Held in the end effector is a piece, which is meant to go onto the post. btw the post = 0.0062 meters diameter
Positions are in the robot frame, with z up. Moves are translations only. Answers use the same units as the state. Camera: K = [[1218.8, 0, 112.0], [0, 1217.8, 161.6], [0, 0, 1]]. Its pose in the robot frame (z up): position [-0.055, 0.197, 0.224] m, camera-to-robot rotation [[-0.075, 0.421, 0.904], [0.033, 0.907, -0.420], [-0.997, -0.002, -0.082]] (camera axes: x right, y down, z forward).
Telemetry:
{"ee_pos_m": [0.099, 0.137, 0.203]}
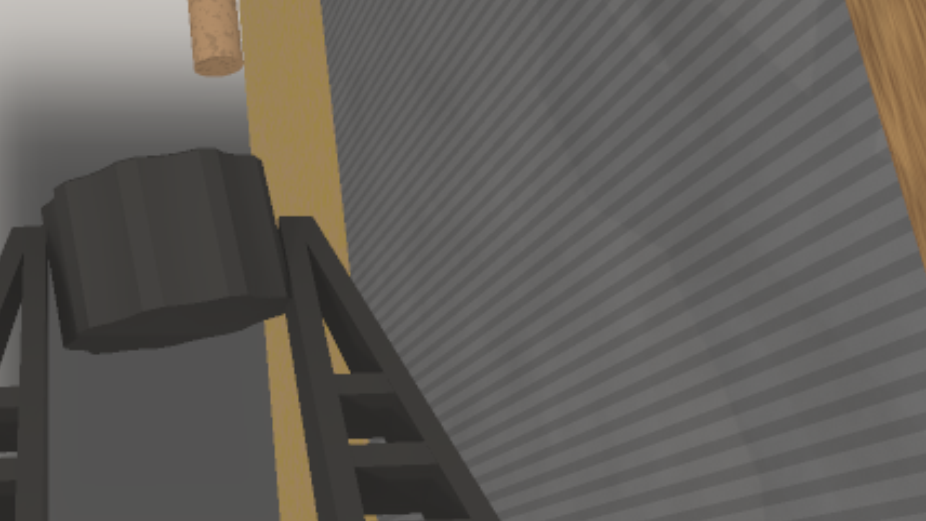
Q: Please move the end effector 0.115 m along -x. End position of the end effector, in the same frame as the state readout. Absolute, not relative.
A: [-0.016, 0.137, 0.203]
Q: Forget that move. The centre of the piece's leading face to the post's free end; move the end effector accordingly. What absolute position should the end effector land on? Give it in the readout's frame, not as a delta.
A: [0.080, 0.129, 0.196]
